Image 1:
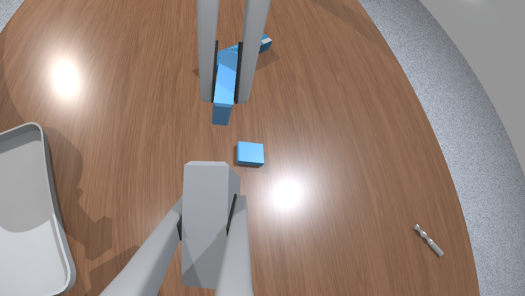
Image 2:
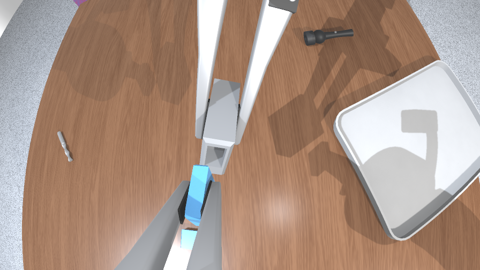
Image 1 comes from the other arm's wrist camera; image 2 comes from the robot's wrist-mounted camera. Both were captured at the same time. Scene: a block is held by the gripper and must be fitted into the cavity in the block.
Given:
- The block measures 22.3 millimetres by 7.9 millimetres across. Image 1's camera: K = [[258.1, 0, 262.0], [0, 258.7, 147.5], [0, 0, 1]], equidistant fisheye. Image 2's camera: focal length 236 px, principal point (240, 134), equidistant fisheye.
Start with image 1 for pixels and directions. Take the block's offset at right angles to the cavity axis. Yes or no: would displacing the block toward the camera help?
No

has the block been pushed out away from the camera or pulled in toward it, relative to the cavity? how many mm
pulled in toward the camera, 17 mm

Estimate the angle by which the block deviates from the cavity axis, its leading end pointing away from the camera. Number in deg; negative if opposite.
-4

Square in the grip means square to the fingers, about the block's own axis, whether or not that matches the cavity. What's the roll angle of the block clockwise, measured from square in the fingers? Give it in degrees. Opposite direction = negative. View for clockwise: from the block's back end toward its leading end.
0

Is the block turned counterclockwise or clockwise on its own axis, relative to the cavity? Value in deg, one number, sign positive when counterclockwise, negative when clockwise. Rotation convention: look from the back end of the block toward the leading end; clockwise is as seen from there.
14

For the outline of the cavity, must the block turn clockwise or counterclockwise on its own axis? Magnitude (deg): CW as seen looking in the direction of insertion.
Clockwise, 14 degrees

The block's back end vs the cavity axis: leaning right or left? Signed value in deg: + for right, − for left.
2

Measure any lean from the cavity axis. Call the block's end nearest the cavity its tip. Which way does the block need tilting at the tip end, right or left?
Right

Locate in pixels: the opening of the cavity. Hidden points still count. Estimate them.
(215, 166)

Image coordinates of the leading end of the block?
(221, 116)

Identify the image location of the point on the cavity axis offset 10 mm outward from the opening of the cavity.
(216, 146)

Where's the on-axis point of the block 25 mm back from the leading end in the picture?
(226, 68)

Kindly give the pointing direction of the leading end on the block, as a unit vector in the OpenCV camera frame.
[-0.04, 0.96, -0.29]

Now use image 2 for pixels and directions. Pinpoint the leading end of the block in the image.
(205, 172)

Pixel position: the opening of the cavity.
(214, 157)

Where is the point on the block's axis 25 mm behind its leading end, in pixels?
(197, 217)

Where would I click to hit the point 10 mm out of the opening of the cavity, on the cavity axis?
(213, 171)

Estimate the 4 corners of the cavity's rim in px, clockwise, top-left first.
(207, 145), (227, 148), (221, 167), (204, 165)

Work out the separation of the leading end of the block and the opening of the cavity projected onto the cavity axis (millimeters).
19 mm

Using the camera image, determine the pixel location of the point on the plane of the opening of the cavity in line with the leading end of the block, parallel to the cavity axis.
(209, 142)

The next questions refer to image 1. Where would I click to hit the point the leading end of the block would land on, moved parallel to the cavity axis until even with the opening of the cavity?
(218, 161)
